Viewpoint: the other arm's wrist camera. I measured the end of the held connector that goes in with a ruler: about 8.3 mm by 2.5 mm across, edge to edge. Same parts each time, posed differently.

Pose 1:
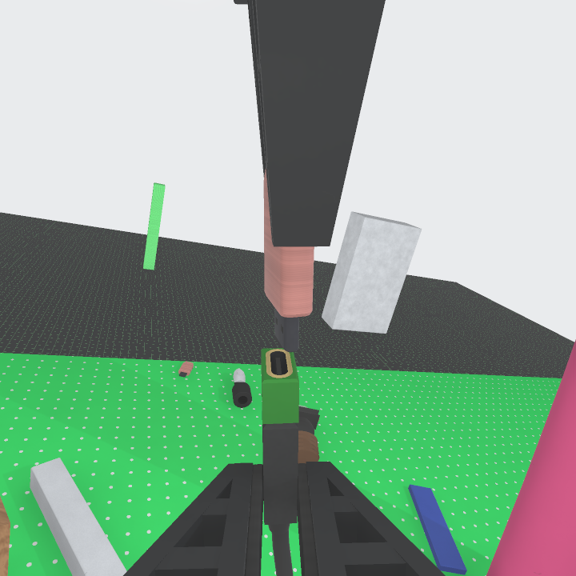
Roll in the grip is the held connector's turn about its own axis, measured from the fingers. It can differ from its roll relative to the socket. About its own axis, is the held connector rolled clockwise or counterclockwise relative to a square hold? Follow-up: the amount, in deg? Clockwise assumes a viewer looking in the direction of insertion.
counterclockwise, 11°
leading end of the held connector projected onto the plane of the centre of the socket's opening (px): (286, 360)
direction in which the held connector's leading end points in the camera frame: [-0.01, 0.96, 0.29]

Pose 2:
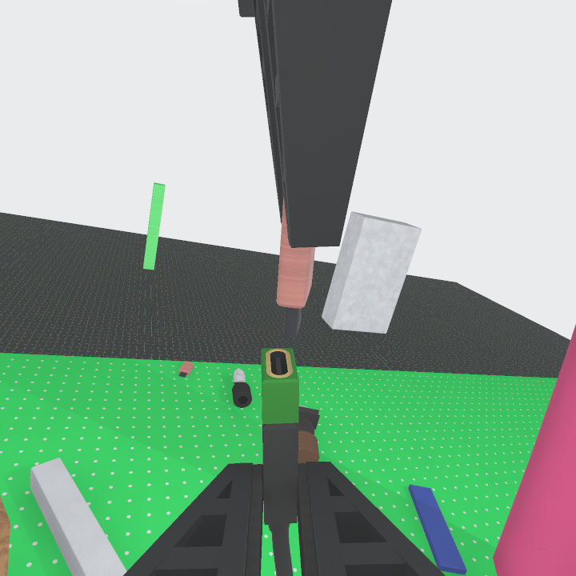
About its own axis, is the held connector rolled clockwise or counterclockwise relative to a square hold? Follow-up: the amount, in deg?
clockwise, 13°
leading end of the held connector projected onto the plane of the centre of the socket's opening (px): (291, 339)
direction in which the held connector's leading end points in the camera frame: [-0.07, 0.94, 0.33]

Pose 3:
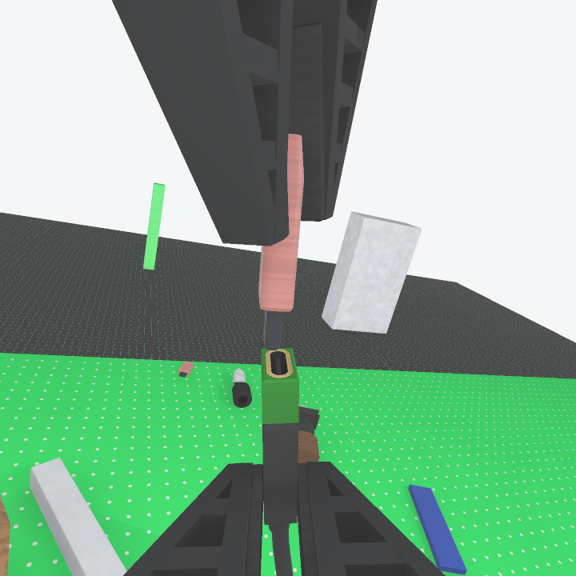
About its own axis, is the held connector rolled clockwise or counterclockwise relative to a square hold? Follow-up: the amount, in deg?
counterclockwise, 29°
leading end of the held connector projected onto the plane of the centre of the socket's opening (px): (271, 363)
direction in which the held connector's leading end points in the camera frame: [-0.08, 0.98, 0.18]

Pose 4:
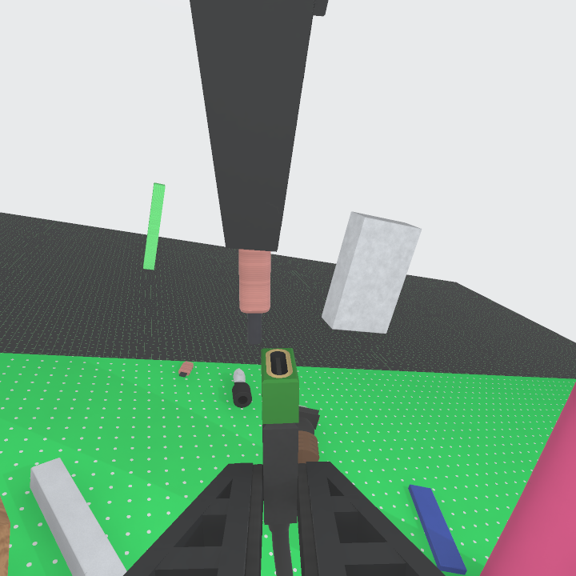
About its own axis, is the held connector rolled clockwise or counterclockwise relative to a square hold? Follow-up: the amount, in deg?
counterclockwise, 6°
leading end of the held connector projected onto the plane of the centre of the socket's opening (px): (254, 345)
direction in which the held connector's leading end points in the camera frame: [-0.02, 0.95, 0.32]

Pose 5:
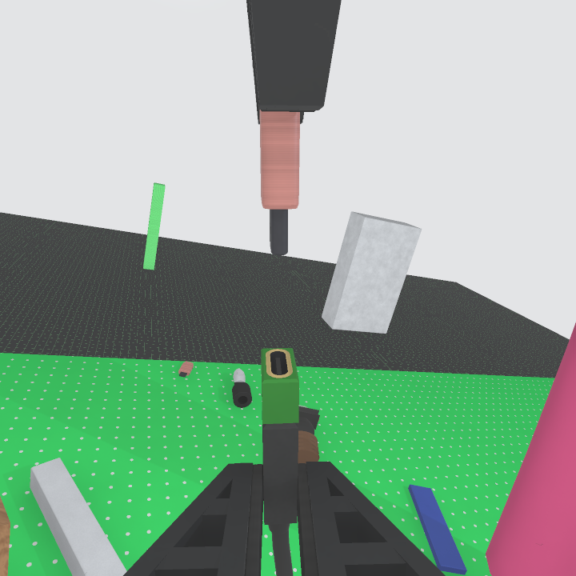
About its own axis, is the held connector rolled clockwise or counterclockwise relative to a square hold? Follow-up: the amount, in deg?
0°
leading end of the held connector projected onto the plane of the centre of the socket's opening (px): (278, 362)
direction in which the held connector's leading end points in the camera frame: [0.00, 0.95, 0.32]
